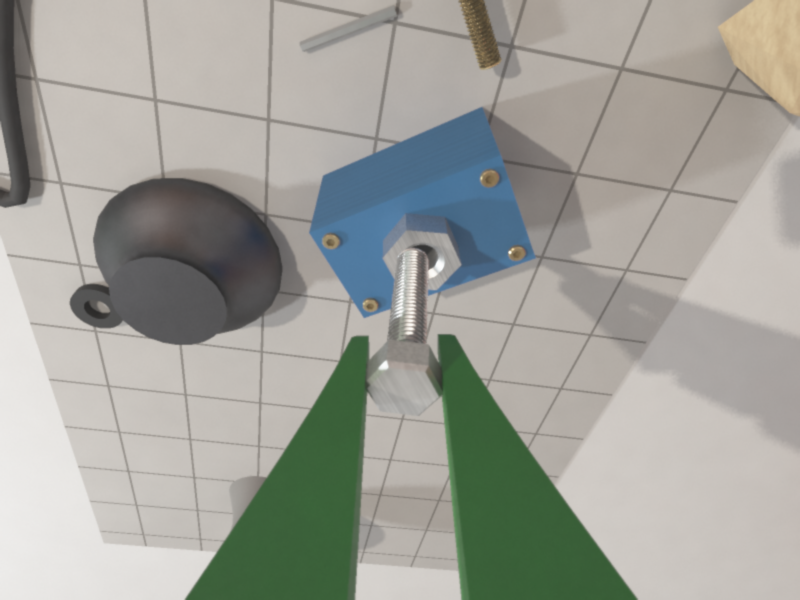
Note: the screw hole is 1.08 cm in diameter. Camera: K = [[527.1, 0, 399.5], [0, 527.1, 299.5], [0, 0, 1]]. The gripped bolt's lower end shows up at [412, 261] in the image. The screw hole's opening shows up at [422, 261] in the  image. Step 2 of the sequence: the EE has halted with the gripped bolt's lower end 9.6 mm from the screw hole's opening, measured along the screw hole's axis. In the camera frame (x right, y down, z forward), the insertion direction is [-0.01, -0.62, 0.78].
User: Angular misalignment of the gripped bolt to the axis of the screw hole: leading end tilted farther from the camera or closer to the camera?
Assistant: farther

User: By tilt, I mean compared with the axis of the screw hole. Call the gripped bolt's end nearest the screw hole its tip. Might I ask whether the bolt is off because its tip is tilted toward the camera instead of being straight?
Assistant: No

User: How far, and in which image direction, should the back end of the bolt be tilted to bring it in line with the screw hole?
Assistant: 4° to the right

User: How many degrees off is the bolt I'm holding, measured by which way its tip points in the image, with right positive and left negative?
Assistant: 4°

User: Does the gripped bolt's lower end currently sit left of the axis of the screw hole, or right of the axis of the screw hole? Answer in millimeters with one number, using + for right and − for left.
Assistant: -3.0

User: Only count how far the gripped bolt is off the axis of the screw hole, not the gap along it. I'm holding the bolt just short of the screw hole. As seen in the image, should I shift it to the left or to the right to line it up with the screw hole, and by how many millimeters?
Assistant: To the right, 3.0 mm

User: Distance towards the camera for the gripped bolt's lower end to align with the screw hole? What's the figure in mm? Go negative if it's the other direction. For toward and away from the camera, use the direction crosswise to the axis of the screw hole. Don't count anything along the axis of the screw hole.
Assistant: -6.9

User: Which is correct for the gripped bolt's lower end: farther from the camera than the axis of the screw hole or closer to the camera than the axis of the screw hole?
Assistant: closer

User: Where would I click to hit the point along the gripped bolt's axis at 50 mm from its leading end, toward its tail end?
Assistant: [404, 375]

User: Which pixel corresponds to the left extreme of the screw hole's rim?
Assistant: [405, 262]

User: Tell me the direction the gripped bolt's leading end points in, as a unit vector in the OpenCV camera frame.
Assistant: [0.06, -0.58, 0.81]

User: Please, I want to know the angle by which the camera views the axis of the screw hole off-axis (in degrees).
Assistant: 35°

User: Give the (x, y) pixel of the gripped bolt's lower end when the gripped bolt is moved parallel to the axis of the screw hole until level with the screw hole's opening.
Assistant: [411, 244]
